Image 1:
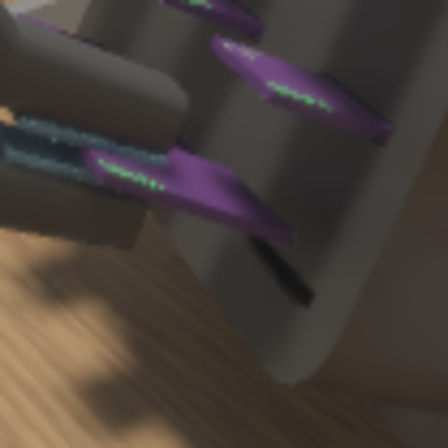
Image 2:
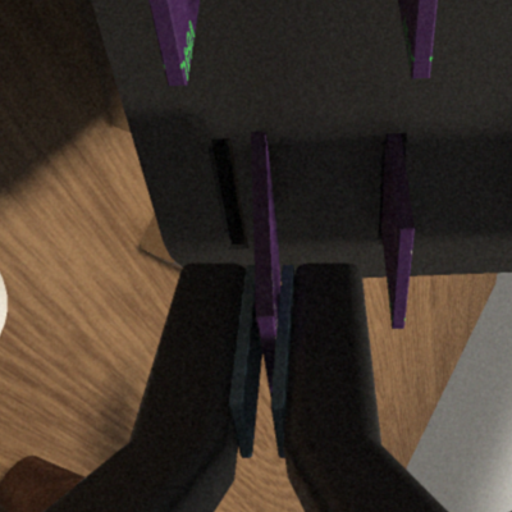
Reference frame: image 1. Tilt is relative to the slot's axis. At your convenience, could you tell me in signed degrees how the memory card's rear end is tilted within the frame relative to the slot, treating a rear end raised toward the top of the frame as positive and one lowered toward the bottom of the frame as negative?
+2°
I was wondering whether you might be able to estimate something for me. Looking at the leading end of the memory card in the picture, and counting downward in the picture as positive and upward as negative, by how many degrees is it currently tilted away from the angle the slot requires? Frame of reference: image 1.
+2°
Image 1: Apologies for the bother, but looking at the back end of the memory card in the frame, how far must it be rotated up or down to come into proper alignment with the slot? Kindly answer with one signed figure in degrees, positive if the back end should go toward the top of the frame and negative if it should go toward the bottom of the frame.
-2°
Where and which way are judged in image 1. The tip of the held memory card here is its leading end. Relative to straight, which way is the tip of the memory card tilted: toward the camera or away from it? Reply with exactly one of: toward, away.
away
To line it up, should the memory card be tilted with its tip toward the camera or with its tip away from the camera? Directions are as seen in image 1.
Tilt it 4° with its tip toward the camera.
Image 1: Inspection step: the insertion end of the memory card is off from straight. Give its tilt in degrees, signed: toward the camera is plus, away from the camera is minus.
-4°
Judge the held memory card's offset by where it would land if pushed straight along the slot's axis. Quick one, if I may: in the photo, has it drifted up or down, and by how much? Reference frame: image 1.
Up, 8.0 mm
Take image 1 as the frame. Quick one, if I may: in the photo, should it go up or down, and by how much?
Down, 8.0 mm
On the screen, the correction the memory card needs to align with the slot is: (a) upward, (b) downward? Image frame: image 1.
(b) downward
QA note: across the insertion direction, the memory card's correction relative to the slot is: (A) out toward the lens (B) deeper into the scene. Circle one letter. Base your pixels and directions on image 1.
A
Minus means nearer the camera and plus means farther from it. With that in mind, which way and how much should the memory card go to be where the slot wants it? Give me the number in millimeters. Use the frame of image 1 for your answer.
-3.5 mm
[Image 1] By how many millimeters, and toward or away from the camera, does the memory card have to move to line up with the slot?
3.5 mm toward the camera.
